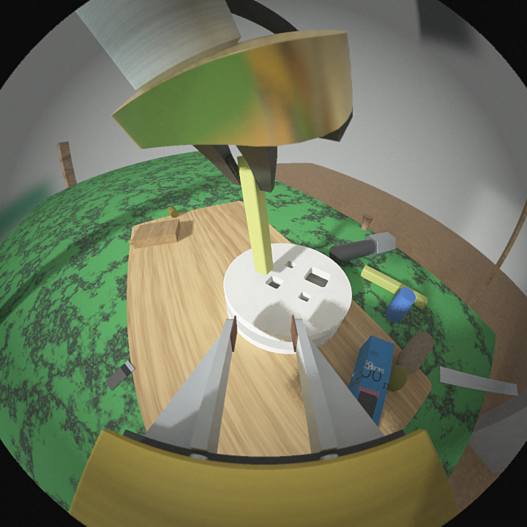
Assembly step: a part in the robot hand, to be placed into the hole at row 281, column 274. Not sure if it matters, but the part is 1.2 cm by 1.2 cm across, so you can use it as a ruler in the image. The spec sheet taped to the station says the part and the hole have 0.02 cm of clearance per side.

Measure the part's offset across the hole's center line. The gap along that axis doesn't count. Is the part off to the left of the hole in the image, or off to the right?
It's off to the left.

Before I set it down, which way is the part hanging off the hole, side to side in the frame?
Left

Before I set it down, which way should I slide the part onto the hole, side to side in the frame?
Right

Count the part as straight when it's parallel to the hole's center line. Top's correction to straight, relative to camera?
5° toward the camera.

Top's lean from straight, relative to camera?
5° away from the camera.

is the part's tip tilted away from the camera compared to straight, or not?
no

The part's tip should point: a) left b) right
a

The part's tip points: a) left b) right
b

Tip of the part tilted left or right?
Right

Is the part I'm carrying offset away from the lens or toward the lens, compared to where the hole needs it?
It's offset away from the lens.
